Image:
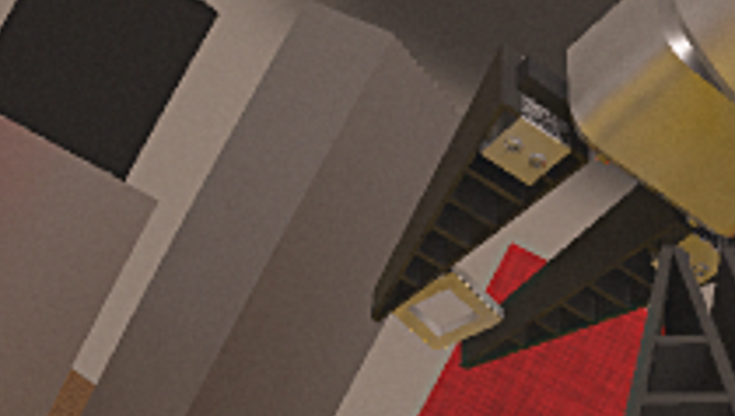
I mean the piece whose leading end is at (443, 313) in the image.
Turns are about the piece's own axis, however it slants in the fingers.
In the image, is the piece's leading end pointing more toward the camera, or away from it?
toward

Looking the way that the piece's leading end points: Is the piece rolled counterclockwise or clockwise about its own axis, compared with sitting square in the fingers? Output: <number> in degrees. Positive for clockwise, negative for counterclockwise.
-15
